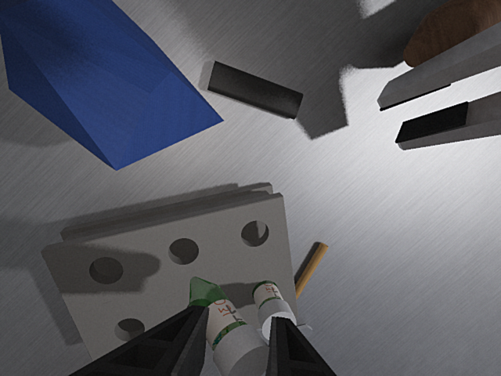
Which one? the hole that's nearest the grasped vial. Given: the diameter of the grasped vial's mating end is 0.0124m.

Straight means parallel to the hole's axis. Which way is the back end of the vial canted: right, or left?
It's canted right.
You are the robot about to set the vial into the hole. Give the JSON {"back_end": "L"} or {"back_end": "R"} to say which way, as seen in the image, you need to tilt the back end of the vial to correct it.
{"back_end": "L"}
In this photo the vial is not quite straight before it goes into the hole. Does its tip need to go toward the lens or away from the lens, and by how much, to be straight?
Away from the lens, 5°
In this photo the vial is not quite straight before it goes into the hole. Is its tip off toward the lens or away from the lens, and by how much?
Toward the lens, 5°
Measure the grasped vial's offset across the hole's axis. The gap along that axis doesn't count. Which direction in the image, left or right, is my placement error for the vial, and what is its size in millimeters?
Right, 4 mm
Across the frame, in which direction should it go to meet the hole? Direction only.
left
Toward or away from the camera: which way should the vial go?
Toward the camera
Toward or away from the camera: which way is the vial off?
Away from the camera
